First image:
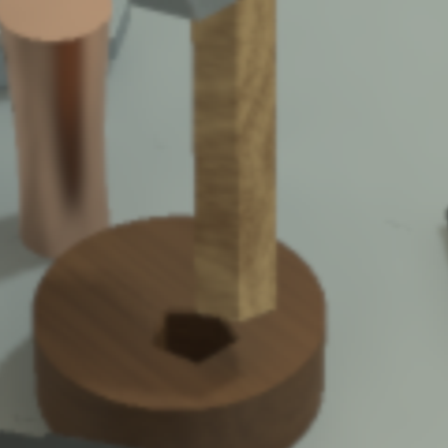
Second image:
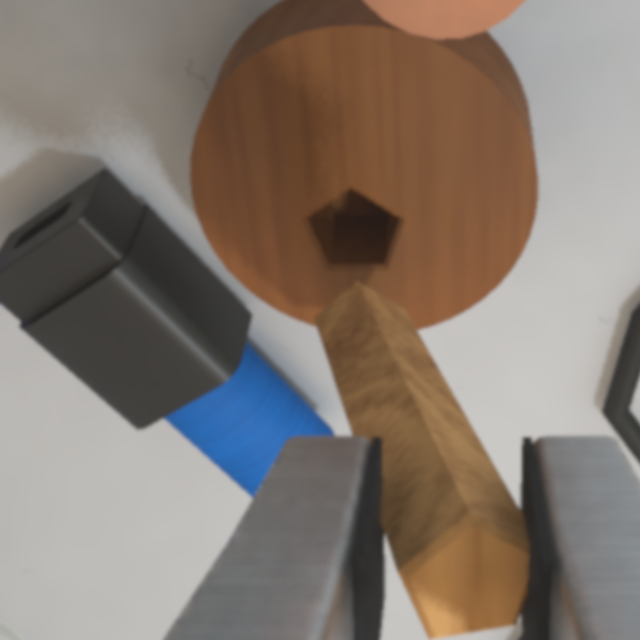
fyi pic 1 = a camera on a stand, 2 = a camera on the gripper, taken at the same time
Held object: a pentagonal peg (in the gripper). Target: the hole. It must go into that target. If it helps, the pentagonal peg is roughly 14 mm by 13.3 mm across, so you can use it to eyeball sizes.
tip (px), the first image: [235, 308]
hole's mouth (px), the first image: [194, 332]
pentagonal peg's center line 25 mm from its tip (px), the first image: [233, 168]
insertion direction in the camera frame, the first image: [0.01, 0.68, 0.73]
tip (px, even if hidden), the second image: [359, 325]
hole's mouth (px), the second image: [354, 233]
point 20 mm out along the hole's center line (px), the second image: [344, 307]
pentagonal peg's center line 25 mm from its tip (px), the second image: [386, 387]
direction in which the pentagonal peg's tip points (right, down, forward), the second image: [-0.23, -0.39, 0.89]
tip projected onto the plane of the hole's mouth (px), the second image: [364, 285]
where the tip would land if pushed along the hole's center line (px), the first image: [234, 357]
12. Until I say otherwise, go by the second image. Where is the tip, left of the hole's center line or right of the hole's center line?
right
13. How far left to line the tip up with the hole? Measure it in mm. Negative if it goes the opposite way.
3
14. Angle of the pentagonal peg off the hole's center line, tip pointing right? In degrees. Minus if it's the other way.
-10
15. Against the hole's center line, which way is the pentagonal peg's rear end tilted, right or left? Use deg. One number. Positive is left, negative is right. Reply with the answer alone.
-10
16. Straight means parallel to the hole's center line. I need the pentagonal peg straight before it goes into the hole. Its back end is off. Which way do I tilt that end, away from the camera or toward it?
Away from the camera.
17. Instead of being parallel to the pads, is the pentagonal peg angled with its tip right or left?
left
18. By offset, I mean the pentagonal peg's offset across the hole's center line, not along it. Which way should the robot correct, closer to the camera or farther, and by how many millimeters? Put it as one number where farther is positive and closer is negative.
-9 mm
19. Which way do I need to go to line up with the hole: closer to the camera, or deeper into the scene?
Closer to the camera.
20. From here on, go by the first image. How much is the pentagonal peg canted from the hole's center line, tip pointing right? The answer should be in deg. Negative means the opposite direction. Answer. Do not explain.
1
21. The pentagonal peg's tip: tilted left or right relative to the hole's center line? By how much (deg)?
right, 1 degree
